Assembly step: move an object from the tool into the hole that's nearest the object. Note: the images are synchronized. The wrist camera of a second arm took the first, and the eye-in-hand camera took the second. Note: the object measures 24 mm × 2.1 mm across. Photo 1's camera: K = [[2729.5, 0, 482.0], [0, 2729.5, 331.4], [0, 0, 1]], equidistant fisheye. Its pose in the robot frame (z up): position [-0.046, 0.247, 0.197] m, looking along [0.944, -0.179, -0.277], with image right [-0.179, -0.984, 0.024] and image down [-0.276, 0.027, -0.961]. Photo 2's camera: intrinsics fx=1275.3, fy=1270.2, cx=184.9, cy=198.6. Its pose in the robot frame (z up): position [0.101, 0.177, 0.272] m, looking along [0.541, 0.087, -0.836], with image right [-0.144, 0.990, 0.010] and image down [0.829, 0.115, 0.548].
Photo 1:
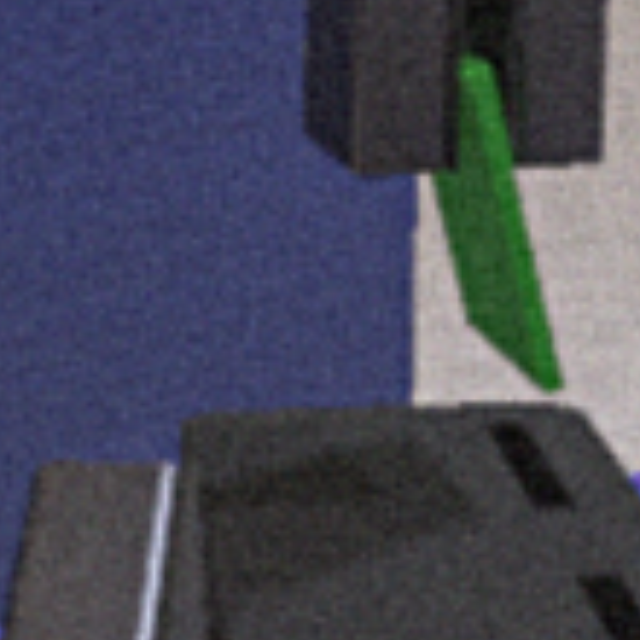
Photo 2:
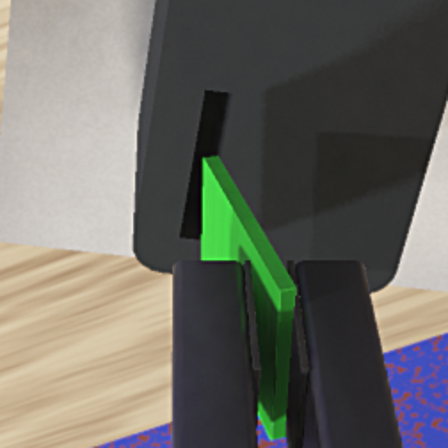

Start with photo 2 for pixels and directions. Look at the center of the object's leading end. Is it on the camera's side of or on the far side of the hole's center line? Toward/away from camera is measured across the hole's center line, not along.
far side

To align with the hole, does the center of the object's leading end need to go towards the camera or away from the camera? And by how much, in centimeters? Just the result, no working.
towards, 0.42 cm

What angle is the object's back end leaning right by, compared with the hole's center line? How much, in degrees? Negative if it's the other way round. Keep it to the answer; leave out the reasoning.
15

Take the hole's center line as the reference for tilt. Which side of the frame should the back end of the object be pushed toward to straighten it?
Left

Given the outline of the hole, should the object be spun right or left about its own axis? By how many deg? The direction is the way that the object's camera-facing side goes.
right, 8°

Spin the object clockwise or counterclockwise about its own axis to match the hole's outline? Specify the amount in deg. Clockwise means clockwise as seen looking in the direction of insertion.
clockwise, 8°

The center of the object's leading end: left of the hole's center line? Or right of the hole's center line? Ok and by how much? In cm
right, 0.01 cm

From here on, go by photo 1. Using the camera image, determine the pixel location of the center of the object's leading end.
x=514, y=356

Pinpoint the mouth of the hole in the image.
x=529, y=464

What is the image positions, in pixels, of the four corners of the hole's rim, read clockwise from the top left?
x=483, y=423, x=524, y=422, x=578, y=508, x=534, y=510

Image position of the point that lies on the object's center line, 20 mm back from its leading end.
x=468, y=165

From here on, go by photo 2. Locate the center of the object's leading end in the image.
x=208, y=228

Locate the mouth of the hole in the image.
x=205, y=168

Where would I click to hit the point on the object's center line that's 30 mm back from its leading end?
x=277, y=357

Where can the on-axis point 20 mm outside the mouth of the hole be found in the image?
x=208, y=246

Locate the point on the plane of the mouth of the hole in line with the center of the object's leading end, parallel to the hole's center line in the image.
x=207, y=191

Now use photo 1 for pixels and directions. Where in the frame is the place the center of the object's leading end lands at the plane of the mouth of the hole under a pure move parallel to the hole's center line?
x=511, y=451

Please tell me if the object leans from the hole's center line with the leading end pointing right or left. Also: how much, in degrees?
right, 14°

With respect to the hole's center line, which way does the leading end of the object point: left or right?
right
